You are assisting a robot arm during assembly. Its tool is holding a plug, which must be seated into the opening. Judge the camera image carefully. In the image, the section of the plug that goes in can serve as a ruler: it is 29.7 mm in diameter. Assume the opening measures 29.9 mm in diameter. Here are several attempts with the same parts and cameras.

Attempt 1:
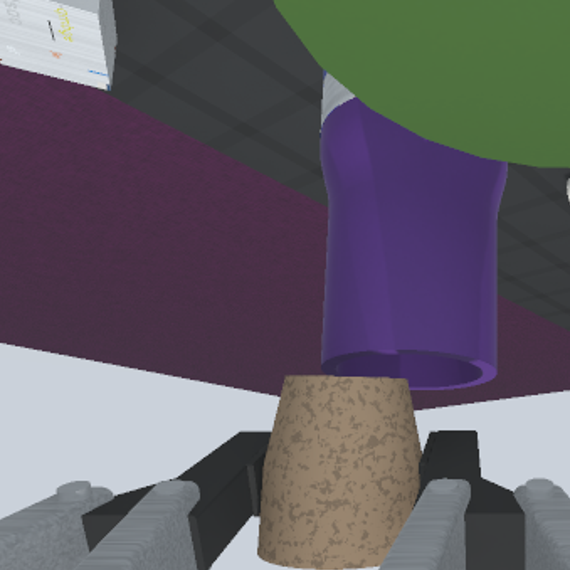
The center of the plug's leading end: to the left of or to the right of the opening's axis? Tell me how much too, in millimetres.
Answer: left, 12.2 mm
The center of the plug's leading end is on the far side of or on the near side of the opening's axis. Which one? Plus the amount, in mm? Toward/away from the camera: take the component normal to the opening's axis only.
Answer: near side, 6.9 mm

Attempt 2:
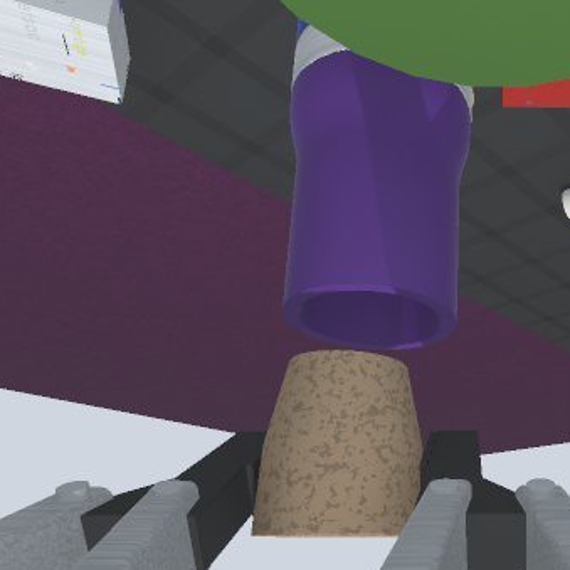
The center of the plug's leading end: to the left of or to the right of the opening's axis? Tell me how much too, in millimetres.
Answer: left, 3.8 mm
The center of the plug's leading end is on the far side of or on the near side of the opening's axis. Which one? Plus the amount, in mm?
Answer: near side, 4.9 mm

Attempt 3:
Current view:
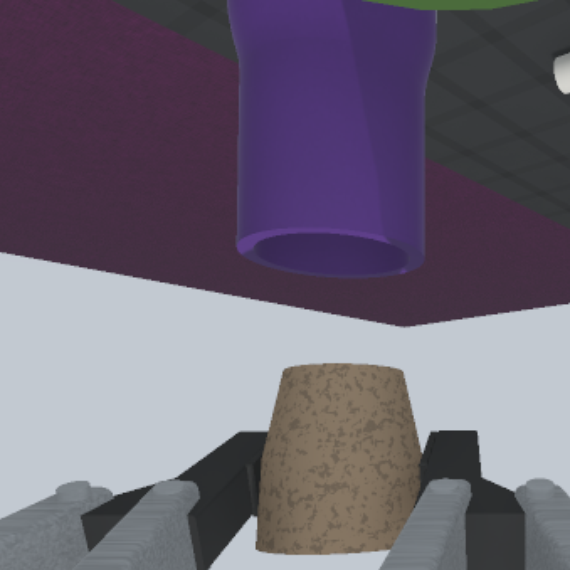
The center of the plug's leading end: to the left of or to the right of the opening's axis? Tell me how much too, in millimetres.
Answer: right, 2.2 mm
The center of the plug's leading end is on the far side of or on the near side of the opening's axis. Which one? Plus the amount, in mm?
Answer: near side, 2.3 mm

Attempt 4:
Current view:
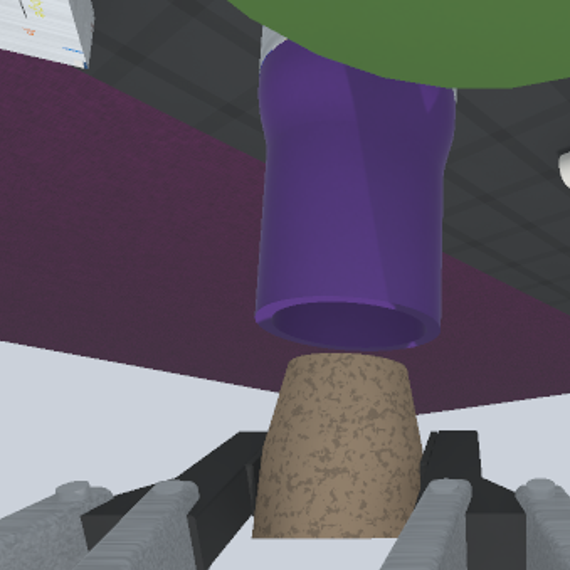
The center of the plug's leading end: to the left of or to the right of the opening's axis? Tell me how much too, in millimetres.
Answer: 0.0 mm
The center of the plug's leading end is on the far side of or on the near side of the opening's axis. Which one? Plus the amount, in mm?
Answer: 0.0 mm

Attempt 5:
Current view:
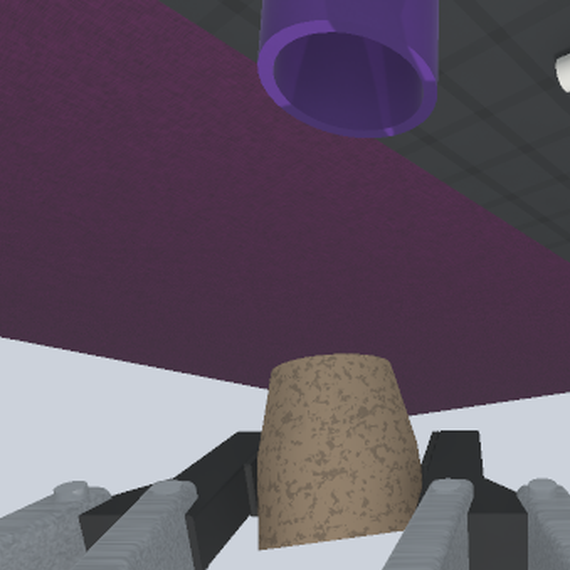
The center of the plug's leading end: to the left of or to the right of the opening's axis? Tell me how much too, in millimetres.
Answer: left, 0.7 mm
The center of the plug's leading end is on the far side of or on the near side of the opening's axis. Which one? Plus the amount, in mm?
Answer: far side, 5.7 mm

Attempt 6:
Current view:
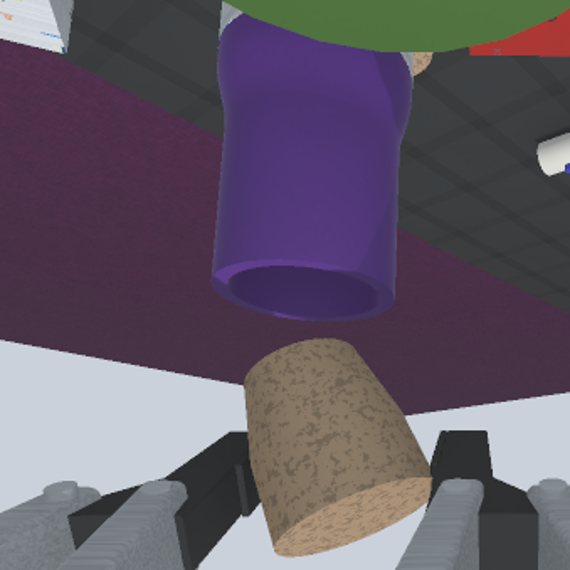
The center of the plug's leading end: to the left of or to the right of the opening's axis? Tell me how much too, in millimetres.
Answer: 0.0 mm
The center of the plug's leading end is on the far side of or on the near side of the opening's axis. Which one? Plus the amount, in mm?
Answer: far side, 0.1 mm

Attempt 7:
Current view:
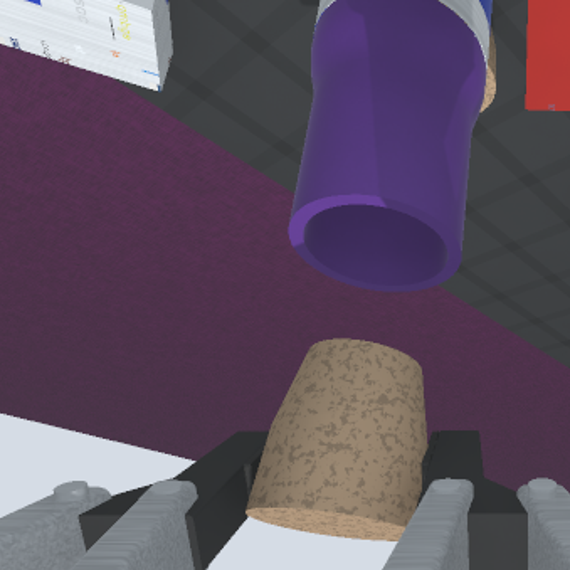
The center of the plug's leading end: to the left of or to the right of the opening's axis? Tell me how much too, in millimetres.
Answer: right, 0.9 mm
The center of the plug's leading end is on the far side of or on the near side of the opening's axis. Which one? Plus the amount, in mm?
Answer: far side, 2.7 mm

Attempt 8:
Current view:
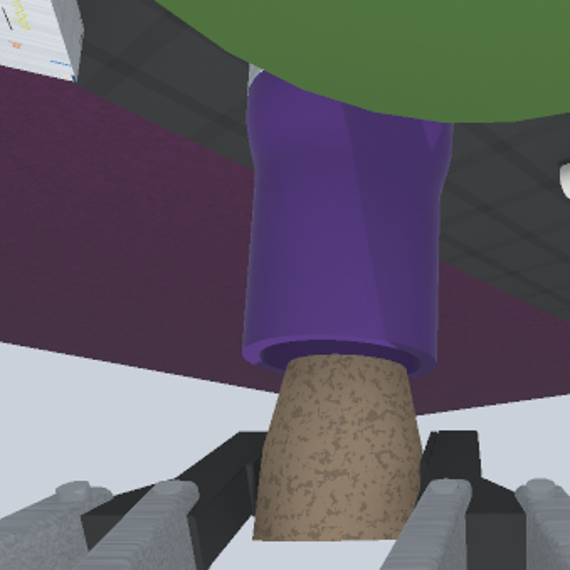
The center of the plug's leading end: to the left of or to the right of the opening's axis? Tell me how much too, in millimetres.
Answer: right, 1.0 mm
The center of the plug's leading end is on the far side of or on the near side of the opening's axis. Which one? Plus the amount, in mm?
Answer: far side, 3.8 mm
